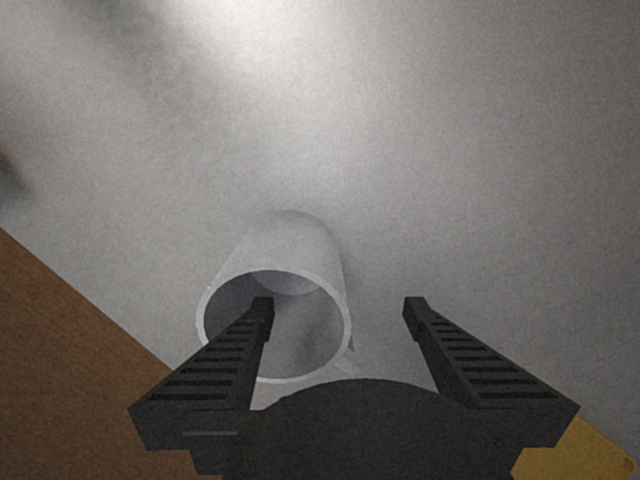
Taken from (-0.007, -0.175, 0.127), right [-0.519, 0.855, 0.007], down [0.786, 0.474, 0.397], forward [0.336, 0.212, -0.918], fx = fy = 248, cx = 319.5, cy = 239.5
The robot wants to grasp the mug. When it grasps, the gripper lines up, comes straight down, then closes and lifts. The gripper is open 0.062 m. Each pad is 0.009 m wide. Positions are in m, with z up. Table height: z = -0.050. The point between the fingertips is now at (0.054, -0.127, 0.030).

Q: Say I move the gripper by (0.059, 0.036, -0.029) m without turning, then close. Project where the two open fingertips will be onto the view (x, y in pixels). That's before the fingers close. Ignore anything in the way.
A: (289, 360) and (377, 360)

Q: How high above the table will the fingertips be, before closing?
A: 0.051 m

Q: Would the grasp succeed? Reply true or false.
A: false
